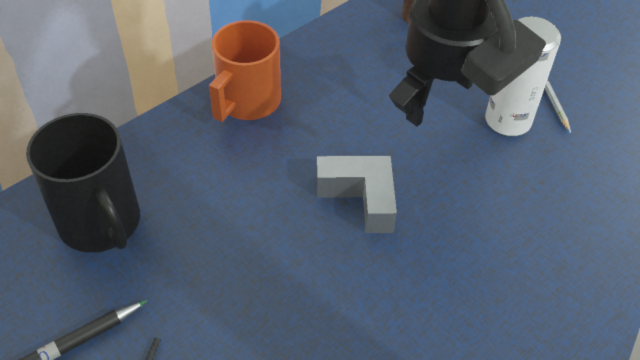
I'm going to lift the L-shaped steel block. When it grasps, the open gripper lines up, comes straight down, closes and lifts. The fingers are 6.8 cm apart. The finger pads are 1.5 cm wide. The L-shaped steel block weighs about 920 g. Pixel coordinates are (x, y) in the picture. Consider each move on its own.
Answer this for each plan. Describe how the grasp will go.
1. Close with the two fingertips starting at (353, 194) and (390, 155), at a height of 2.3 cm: It's held firmly, and lifts cleanly.
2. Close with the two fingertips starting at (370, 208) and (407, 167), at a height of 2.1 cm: A finger hits the L-shaped steel block on the way in.
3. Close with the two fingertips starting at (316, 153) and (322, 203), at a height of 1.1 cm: It swings in the fingers, since they grip too far from its center of mass.
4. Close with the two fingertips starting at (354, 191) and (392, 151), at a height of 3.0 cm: It's held firmly, and lifts cleanly.
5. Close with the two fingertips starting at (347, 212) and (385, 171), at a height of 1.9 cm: A finger hits the L-shaped steel block on the way in.
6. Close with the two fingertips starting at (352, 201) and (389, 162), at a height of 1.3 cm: It's held firmly, and lifts cleanly.
